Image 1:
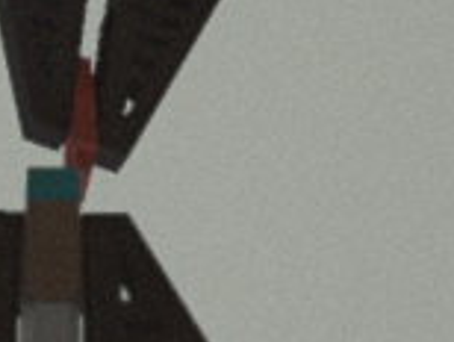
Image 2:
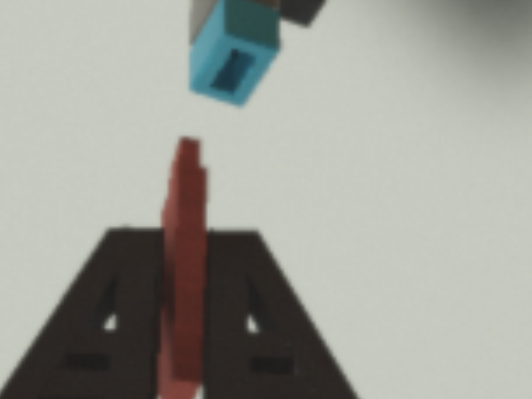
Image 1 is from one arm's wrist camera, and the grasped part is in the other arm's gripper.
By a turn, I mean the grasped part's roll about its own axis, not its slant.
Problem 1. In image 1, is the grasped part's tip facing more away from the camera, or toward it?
toward

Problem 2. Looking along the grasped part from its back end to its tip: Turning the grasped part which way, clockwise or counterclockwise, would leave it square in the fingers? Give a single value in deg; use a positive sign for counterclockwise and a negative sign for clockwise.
11.3

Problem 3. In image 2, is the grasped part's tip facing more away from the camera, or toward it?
away
